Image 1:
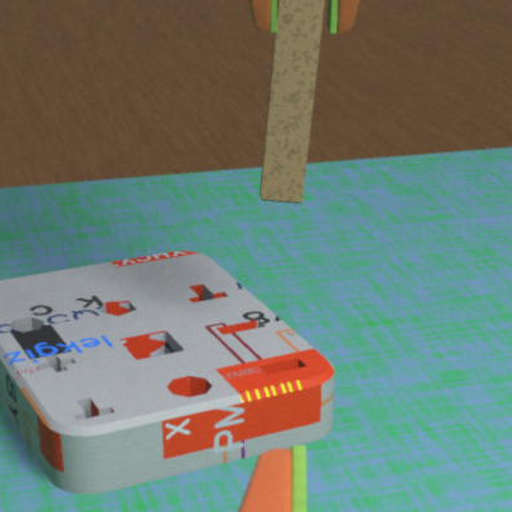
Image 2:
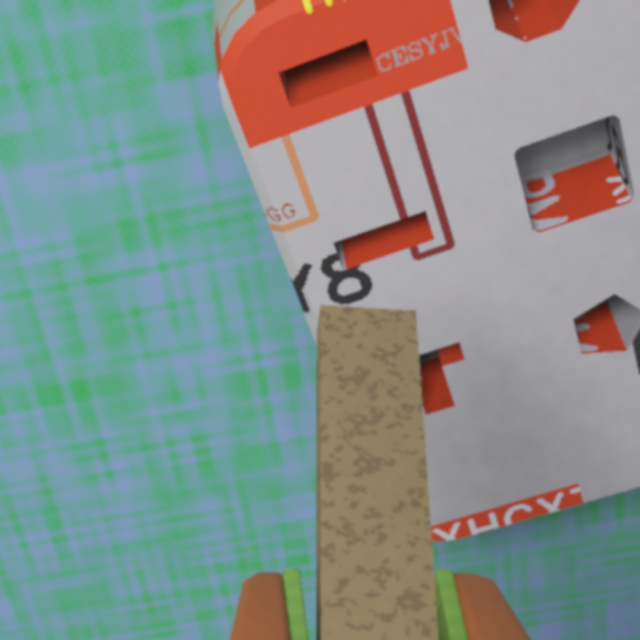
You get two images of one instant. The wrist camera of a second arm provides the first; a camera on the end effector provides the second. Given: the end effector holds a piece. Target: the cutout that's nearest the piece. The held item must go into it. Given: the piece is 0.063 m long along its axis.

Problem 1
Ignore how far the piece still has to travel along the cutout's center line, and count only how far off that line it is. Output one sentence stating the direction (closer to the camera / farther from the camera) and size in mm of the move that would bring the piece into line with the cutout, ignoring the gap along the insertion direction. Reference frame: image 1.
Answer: Move it 7.2 mm closer to the camera.
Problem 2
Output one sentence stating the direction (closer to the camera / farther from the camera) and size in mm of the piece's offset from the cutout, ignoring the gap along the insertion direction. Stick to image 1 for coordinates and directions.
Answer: The piece is 7.2 mm farther from the camera.
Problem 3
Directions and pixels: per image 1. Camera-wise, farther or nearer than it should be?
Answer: Farther
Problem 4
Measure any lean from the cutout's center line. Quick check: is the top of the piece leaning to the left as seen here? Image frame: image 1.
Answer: No.
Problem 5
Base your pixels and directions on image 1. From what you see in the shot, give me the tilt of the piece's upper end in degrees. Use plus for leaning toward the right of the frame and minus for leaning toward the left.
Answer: 5°
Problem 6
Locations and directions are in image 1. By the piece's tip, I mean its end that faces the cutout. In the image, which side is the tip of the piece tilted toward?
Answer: Left
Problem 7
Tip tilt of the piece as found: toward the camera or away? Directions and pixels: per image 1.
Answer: As found, the tip is tilted 3° toward the camera.
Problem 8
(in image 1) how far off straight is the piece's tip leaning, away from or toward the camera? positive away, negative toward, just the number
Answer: -3°
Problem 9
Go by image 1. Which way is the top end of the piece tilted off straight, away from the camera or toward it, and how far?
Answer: Away from the camera, 3 degrees
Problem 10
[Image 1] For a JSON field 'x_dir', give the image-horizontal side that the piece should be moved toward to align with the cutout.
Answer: right
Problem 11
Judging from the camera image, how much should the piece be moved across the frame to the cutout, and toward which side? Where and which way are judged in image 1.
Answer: 0.9 mm toward the right
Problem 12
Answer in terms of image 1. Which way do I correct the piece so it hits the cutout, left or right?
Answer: right
